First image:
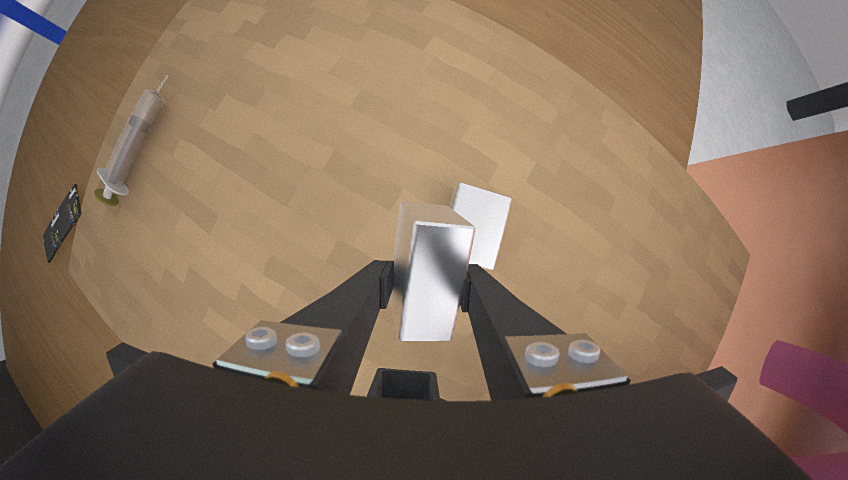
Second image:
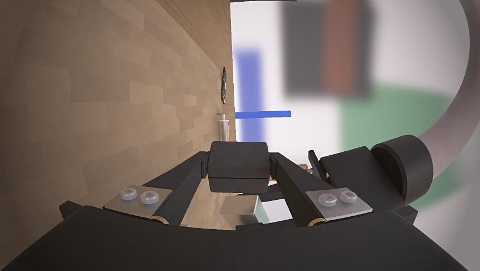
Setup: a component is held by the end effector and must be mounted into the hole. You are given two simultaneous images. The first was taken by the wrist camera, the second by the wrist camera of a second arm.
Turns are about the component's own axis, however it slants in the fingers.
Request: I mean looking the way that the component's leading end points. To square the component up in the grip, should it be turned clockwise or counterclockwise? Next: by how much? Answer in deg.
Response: Clockwise, 13°

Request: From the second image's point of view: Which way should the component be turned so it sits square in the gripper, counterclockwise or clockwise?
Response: Counterclockwise

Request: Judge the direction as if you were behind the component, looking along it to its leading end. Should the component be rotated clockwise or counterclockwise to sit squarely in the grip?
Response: Clockwise

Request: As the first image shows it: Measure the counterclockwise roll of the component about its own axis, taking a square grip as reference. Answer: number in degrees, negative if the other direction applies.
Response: 13
